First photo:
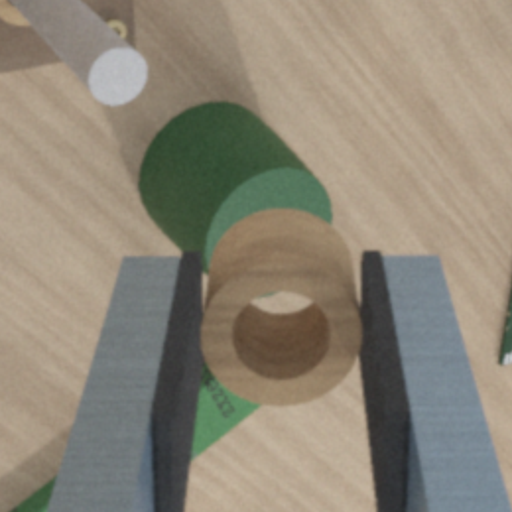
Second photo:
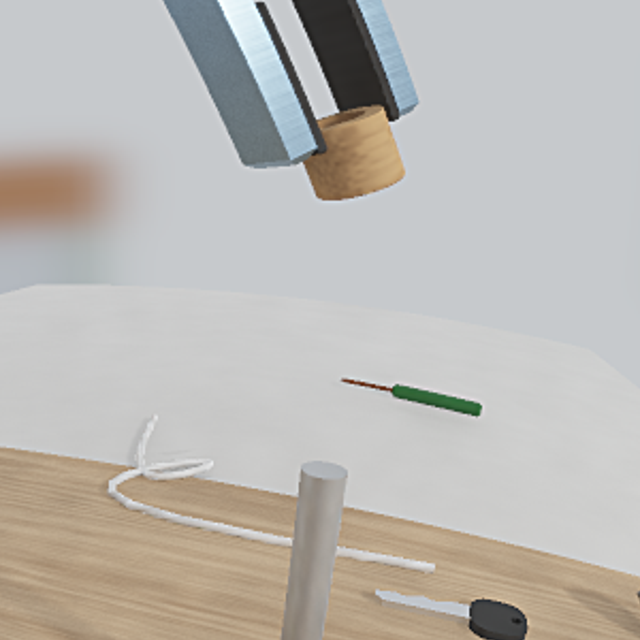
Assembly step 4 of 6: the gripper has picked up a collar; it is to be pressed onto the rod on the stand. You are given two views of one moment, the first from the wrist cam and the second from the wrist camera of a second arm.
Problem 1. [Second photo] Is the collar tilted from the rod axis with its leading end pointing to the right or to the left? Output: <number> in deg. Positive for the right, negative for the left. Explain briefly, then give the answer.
Leading end at [360, 184]
10 mm back along its center line: [341, 131]
If it were straight, that would be at [364, 129]
The difference has a component of 22.9 px to the left
At about 6.07 px/mm, that's 22.9 / 6.07 = 3.8 mm
Its back end leans asin(3.8 / 10) = 22° that way, so its leading end points to the right
Final answer: 22
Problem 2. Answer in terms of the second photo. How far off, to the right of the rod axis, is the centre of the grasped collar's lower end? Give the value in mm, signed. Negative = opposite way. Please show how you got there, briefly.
Leading end at [360, 184], rod at [324, 469]
Gap along the axis ≈ 54.8 mm
Pushed straight on, it lands at [331, 475]
Its miss has a component of 8.1 px to the right
Scale that way ≈ 5.15 px/mm
Offset = 8.1 / 5.15 = 1.6 mm
Final answer: 1.6
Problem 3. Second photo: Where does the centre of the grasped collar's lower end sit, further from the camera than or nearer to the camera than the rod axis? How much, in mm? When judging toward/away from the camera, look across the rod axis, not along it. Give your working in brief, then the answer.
The second photo: leading end at [360, 184], rod at [324, 469]
The first photo: leading end at [281, 273], rod at [118, 76]
Let g be the gap along the axis, d the offset away from the second photo's camera, and s the offset to the right in the second photo
s ≈ 1.6 mm
In the second photo it looks 50.2 mm out along the axis: 0.93 g + 0.36 d = 50.2
In the first photo it looks -2.4 mm across the axis (right is positive): 0.99 d + 0.14 s = -2.4
Solving: g = 55.0 mm, d = -2.7 mm
Final answer: nearer, 2.7 mm
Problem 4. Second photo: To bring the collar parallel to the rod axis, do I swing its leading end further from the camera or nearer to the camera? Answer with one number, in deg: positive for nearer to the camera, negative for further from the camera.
18
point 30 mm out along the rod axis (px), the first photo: [197, 156]
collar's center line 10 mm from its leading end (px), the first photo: [281, 324]
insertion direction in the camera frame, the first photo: [-0.49, -0.27, 0.83]
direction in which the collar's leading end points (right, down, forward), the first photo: [-0.03, -0.24, 0.97]
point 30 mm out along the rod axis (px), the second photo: [340, 318]
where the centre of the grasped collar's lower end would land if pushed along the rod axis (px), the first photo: [114, 95]
